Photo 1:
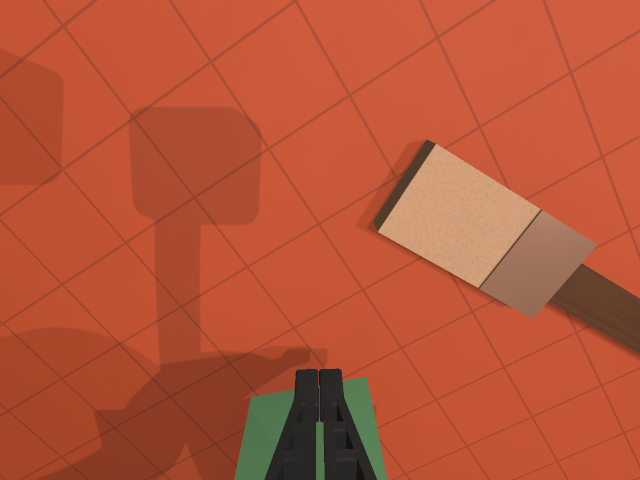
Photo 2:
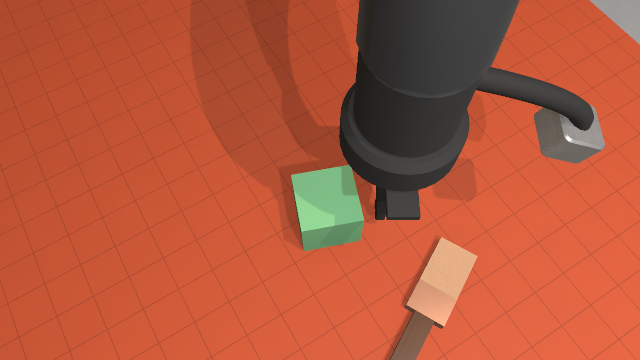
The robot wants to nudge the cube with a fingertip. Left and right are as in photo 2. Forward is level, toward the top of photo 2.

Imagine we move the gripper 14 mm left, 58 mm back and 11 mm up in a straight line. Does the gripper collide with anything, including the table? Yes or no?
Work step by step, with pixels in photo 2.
Path of the gripper's tip: [379, 211] to [367, 270]
Height above the table: 21 mm to 31 mm
Nothing is in the way.
Answer: No
